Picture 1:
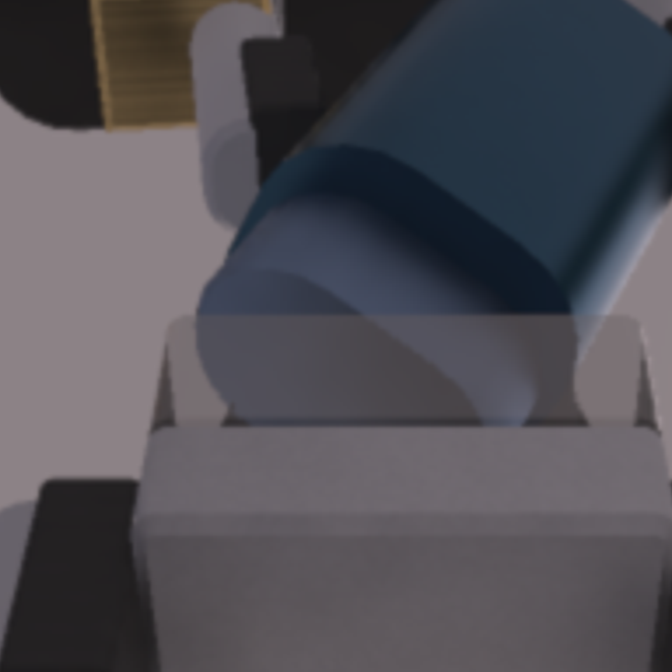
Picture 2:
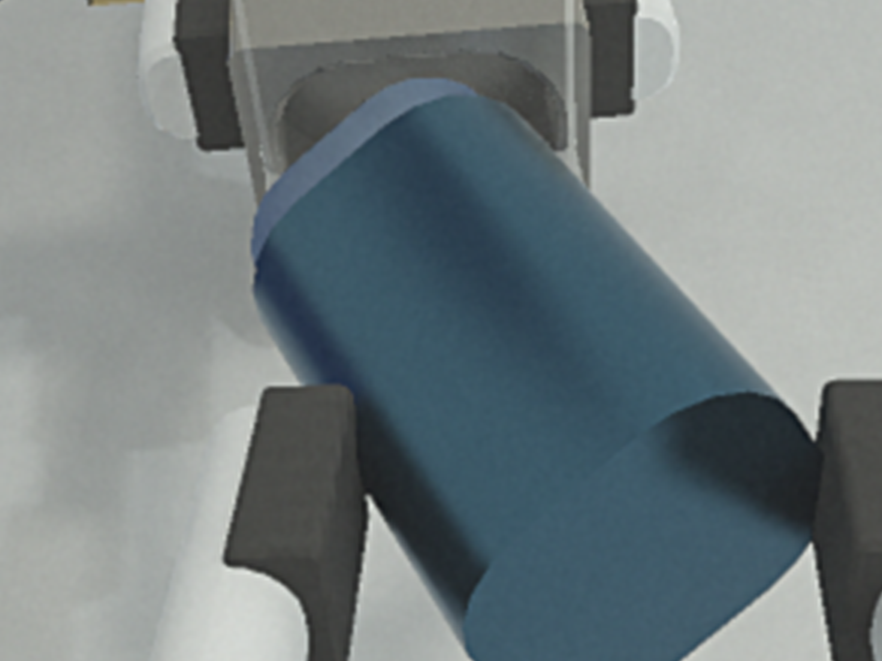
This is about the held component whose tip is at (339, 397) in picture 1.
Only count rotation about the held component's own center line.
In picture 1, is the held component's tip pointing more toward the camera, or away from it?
toward
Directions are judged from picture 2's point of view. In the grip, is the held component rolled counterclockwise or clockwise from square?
counterclockwise
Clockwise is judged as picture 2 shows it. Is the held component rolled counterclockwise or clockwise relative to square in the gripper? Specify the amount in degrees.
28° counterclockwise
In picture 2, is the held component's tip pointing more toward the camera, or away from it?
away
